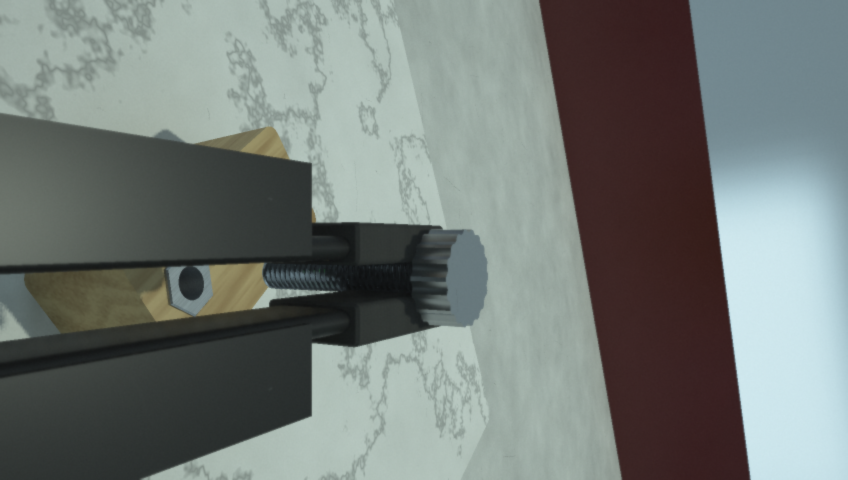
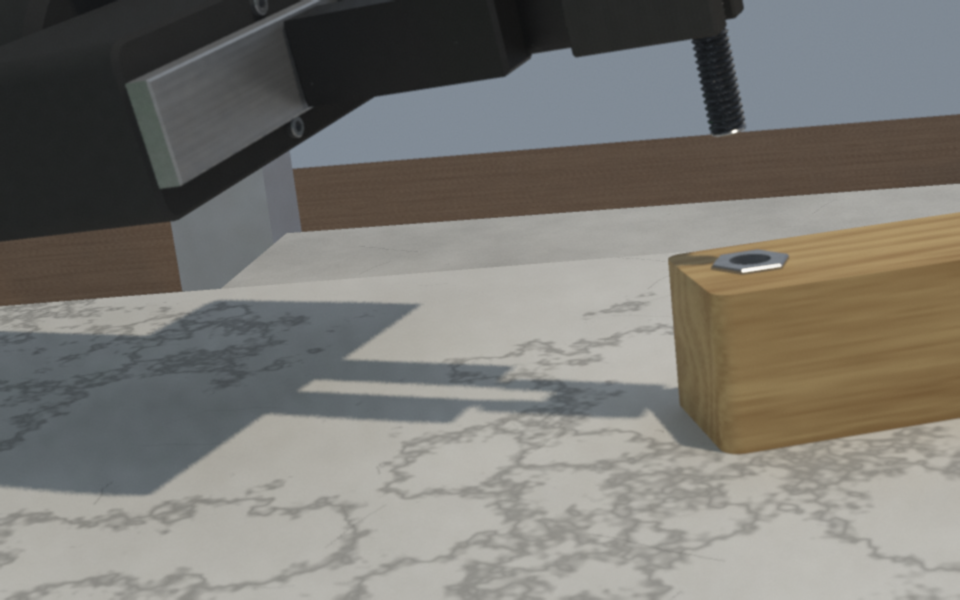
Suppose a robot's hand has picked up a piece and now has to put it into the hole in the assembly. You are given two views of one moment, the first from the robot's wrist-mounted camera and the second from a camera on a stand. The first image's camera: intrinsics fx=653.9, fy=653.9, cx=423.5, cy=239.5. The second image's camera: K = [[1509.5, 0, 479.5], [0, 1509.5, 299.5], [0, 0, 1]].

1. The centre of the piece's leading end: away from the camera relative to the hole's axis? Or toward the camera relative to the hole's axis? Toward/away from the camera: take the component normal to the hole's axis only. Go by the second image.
away
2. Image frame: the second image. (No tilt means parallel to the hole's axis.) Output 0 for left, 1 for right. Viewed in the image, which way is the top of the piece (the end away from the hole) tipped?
0
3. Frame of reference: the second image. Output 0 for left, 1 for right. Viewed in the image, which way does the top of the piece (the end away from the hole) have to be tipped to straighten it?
1
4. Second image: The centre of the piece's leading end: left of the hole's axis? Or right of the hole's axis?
left
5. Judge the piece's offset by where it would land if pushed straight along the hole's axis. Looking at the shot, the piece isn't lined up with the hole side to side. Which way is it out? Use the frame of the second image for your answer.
Left
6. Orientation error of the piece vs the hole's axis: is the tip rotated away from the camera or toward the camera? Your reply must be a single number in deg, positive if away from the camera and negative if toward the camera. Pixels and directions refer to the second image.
5
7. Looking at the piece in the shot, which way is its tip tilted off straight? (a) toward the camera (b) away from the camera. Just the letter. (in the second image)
b
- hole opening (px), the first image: (191, 283)
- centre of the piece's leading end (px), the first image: (272, 271)
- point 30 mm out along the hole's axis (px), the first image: (289, 271)
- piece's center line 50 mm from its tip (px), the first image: (467, 278)
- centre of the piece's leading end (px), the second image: (728, 131)
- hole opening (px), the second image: (749, 259)
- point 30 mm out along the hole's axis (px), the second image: (740, 118)
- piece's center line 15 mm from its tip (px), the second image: (714, 61)
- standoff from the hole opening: 27 mm
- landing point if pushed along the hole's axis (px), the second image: (737, 258)
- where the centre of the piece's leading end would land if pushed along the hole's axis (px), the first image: (183, 282)
